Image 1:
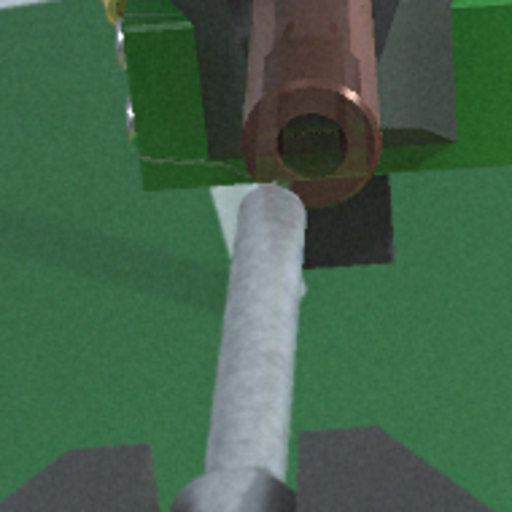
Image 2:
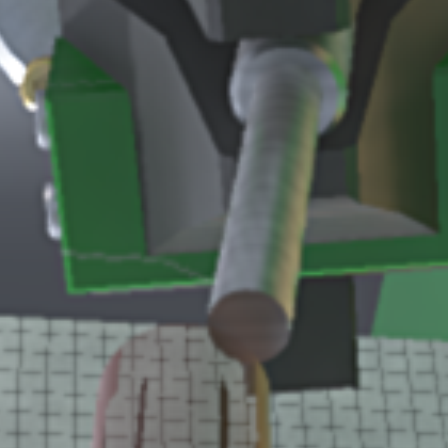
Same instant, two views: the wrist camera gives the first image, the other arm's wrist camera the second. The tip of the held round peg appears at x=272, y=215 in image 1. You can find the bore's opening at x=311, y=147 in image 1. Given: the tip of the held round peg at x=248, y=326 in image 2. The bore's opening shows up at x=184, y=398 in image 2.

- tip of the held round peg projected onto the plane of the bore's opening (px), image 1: x=272, y=201
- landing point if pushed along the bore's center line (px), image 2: x=248, y=344
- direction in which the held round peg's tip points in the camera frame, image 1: [0.02, -0.60, 0.80]
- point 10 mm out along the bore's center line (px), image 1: x=311, y=211

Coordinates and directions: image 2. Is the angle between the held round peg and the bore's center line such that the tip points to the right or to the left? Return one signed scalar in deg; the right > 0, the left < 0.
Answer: -5

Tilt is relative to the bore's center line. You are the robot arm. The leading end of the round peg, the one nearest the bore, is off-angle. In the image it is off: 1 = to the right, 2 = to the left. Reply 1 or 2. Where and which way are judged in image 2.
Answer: 2
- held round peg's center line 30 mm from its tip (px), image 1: x=242, y=495

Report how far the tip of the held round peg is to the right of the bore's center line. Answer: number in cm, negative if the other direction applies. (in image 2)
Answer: 0.33
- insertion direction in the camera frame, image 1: [-0.01, -0.52, 0.85]

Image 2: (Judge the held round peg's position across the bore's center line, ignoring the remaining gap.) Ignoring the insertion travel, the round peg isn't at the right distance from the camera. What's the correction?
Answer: Move it farther from the camera.

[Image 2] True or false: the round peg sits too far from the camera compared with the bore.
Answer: False

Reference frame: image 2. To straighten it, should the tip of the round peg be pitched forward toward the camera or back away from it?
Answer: The tip should be pitched forward toward the camera.

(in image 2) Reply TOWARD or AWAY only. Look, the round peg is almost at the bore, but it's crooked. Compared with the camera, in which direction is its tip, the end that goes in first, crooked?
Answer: AWAY
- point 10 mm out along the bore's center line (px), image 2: x=187, y=319
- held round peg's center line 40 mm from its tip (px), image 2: x=295, y=50
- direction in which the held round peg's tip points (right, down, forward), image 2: [-0.07, 0.55, -0.83]

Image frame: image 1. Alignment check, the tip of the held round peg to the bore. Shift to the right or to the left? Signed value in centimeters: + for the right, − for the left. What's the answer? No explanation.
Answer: 0.25
